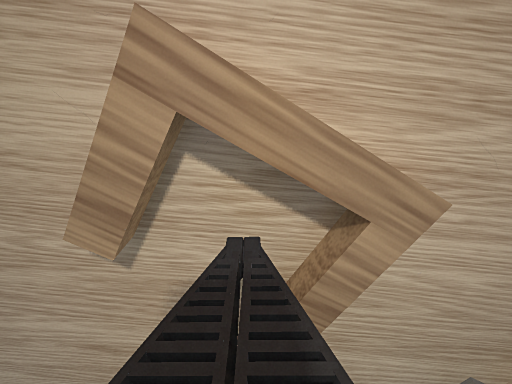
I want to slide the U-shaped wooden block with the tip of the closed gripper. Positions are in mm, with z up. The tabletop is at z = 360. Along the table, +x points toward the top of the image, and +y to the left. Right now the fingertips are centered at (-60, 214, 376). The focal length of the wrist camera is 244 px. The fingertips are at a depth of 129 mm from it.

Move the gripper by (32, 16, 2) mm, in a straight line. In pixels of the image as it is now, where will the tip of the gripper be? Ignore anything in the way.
(208, 191)

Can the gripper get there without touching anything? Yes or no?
Yes
